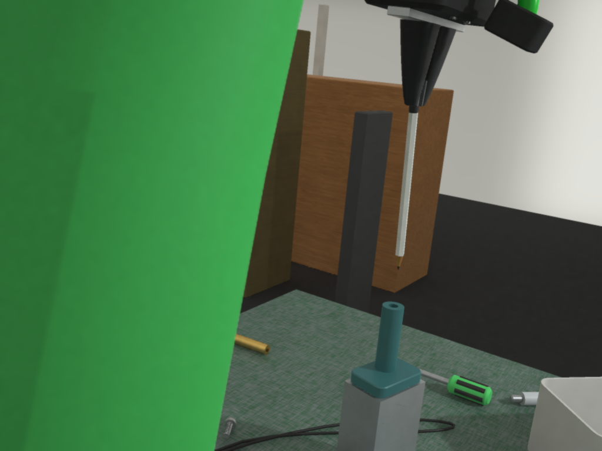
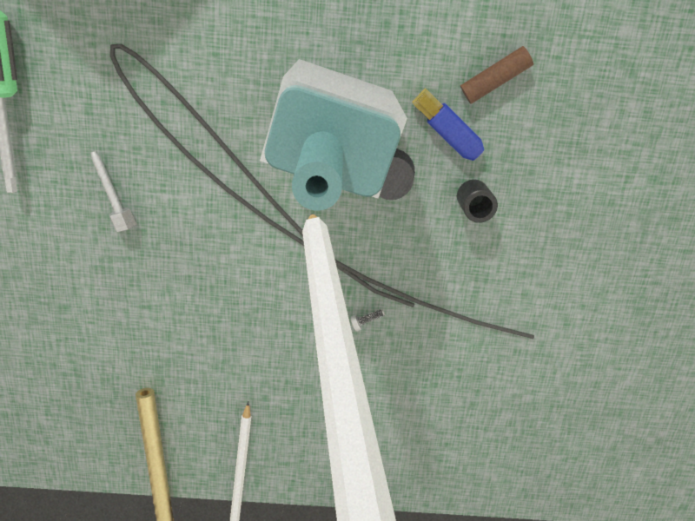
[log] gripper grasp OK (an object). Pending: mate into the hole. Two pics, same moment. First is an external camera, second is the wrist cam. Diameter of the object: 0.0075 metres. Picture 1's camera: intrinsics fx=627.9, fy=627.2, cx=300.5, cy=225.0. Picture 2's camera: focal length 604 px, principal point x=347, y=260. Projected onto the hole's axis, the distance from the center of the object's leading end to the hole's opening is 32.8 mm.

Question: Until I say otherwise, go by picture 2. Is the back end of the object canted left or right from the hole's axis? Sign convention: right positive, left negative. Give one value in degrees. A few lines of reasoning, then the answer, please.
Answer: Leading end at x=312, y=214
50 mm back along its center line: x=323, y=277
If it were straight, that would be at x=301, y=278
The difference has a component of 21.3 px right
At about 4.06 px/mm, that's 21.3 / 4.06 = 5.2 mm
Its back end leans asin(5.2 / 50) = 6° that way, so its leading end points left
=> 6

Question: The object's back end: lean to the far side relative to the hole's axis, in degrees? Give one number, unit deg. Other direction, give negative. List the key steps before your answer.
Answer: Leading end at x=312, y=214
50 mm back along its center line: x=323, y=277
If it were straight, that would be at x=301, y=278
The difference has a component of 4.1 px to the near side
At about 3.69 px/mm, that's 4.1 / 3.69 = 1.1 mm
Its back end leans asin(1.1 / 50) = 1° that way, so its leading end points to the far side
=> -1

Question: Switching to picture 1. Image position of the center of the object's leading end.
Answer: x=398, y=269

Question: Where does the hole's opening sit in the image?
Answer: x=393, y=305

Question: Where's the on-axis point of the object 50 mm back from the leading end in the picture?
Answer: x=403, y=213

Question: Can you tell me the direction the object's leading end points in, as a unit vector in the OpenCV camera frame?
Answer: [-0.03, 0.94, 0.35]

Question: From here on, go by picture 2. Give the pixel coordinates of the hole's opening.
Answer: x=316, y=186

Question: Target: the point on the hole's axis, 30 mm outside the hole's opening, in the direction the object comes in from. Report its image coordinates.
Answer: x=312, y=211

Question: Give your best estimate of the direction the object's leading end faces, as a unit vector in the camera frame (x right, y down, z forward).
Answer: [-0.11, -0.38, 0.92]

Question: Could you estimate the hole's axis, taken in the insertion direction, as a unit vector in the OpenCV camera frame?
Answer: [0.00, -0.39, 0.92]

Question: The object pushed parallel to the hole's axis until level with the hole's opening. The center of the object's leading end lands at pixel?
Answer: x=316, y=186

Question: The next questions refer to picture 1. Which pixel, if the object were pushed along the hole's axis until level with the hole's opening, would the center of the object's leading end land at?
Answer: x=393, y=305
